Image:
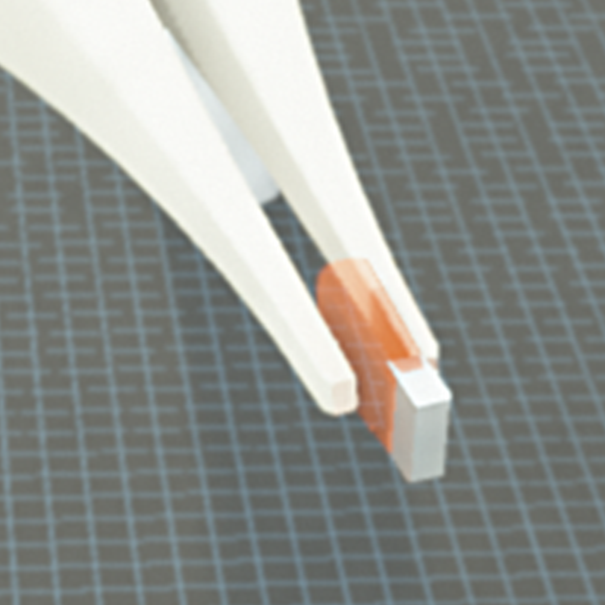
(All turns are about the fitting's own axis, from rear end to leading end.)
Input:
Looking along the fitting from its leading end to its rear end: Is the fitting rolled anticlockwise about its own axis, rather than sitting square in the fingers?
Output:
no

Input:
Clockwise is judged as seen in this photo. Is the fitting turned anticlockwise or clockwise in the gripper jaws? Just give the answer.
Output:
clockwise
